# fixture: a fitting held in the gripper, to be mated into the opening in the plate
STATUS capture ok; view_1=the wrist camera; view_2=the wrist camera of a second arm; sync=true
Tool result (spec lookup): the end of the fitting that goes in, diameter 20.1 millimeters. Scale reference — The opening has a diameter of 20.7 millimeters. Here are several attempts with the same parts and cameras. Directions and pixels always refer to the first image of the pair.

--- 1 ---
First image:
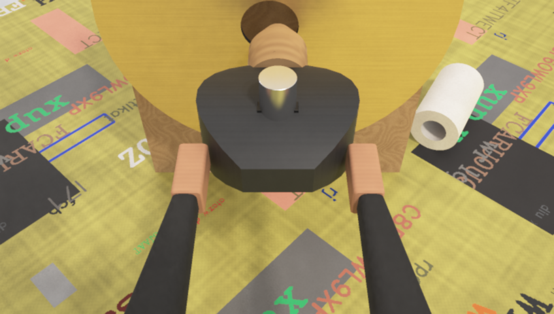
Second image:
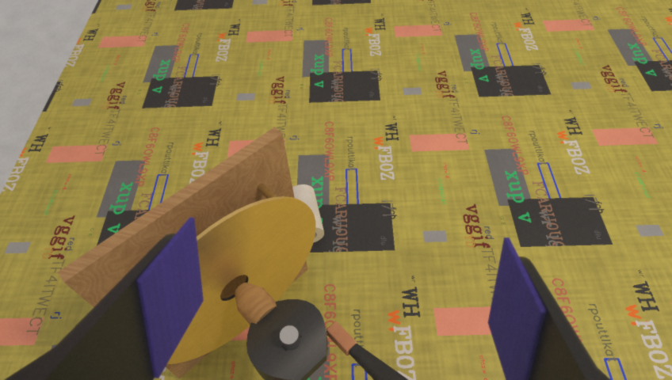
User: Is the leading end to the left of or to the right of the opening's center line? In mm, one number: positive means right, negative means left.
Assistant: 2.9
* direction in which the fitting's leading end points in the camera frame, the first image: [0.00, -0.74, 0.67]

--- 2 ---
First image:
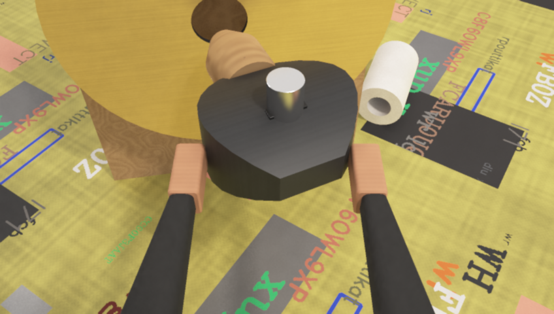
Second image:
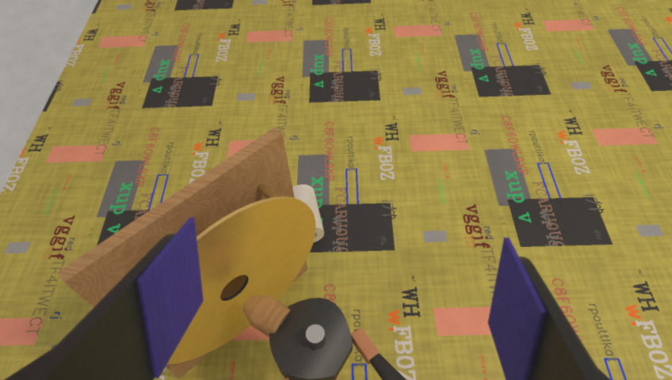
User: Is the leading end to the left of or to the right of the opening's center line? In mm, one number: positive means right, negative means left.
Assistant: 0.0
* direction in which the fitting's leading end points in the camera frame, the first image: [-0.42, -0.68, 0.60]
